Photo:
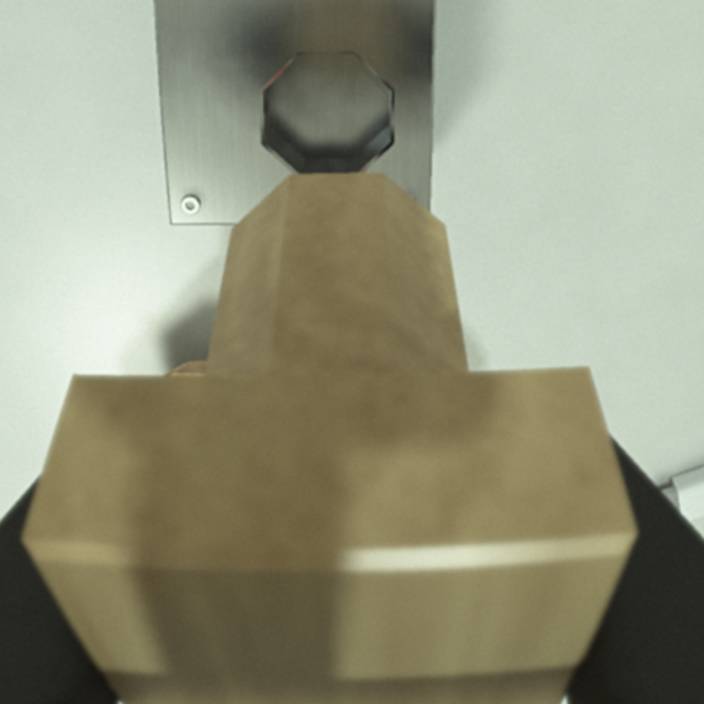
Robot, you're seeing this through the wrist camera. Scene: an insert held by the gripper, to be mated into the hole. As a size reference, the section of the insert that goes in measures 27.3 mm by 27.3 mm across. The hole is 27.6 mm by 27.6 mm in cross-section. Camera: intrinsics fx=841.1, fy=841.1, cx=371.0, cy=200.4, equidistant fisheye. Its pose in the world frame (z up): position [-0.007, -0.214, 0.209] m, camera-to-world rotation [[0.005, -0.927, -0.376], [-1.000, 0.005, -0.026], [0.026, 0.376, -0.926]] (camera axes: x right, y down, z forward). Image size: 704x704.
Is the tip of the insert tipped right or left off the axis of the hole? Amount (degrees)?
1° left
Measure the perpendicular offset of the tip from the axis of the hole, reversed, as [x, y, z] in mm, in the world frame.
[-2.5, 3.4, 0.0]
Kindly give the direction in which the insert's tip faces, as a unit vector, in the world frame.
[0.20, 0.00, -0.98]
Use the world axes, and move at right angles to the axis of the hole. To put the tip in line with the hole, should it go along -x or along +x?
-x
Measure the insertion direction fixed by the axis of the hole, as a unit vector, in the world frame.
[0.00, 0.00, -1.00]
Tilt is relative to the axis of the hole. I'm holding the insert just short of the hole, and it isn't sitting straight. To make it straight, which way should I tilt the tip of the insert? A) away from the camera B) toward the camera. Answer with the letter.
A
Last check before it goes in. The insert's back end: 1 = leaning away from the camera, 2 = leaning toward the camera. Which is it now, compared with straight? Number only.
1
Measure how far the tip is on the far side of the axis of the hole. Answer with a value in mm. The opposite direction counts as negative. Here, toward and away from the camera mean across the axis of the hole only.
-2.7
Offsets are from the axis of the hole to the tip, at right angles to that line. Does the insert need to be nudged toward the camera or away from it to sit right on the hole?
Away from it
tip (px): x=339, y=262
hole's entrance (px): x=327, y=117
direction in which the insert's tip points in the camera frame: [-0.02, -0.56, 0.83]
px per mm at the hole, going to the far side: 4.5
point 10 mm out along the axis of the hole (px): x=326, y=131
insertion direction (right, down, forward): [-0.03, -0.38, 0.93]
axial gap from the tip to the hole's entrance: 74.9 mm
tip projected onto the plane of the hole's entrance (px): x=342, y=106
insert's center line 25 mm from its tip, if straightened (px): x=337, y=367
